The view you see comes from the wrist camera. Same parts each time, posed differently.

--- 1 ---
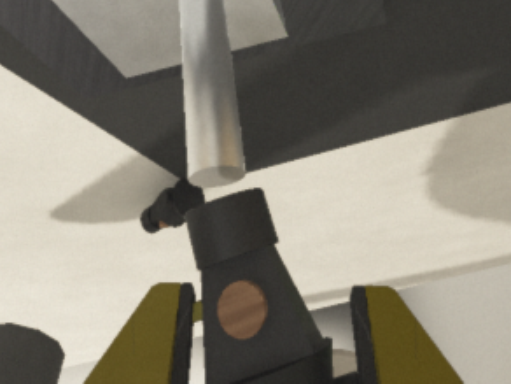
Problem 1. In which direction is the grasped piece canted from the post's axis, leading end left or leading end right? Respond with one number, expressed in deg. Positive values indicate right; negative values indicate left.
-11
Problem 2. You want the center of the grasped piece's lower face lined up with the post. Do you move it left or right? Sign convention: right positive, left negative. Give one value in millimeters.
-0.8
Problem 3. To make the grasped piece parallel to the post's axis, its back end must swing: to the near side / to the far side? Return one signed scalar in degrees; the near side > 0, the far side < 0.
+11
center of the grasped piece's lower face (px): (223, 201)
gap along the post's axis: 5.1 mm

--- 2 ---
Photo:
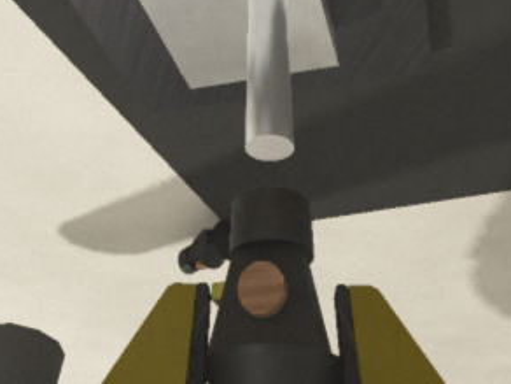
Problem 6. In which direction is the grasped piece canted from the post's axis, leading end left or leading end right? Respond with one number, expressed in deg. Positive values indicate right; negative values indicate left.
0
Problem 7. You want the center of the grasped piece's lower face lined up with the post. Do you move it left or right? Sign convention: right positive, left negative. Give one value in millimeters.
-0.2
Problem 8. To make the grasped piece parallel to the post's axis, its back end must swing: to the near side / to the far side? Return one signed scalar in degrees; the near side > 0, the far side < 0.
0
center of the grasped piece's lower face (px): (271, 205)
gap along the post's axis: 17.7 mm

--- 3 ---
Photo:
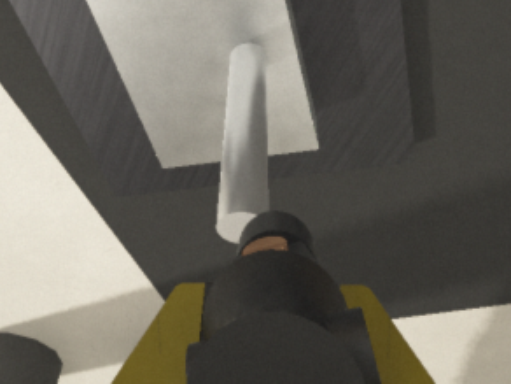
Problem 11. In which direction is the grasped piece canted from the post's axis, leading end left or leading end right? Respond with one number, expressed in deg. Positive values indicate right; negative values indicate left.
+2
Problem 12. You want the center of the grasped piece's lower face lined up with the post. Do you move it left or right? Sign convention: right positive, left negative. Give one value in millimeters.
-7.2
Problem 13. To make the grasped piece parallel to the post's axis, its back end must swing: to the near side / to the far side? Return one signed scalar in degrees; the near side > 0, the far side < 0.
-35
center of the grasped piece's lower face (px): (276, 249)
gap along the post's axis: 6.5 mm

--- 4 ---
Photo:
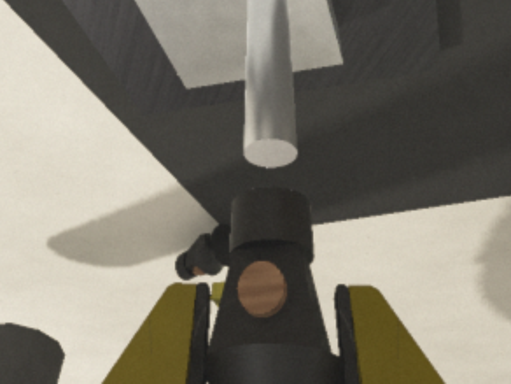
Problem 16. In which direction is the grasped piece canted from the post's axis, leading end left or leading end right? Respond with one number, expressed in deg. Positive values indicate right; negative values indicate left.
0
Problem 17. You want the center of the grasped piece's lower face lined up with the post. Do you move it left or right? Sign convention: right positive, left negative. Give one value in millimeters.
0.0
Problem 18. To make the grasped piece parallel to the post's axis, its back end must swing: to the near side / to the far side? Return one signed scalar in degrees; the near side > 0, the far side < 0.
0
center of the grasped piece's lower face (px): (271, 205)
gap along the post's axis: 11.0 mm

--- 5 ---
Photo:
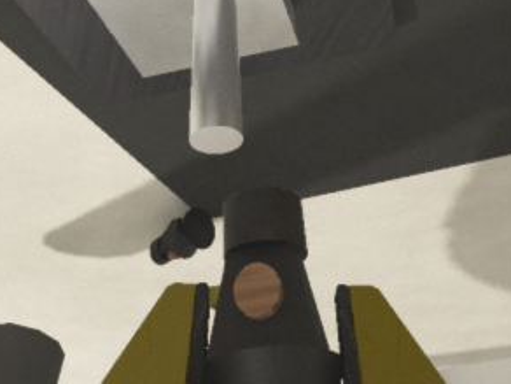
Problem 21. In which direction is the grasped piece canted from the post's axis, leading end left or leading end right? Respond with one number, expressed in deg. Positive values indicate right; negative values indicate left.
0
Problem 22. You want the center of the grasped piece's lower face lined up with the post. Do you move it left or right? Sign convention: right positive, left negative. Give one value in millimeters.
-8.9
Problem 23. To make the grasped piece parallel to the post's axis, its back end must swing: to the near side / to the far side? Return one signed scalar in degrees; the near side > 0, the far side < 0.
-1
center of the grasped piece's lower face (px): (262, 204)
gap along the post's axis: 12.8 mm
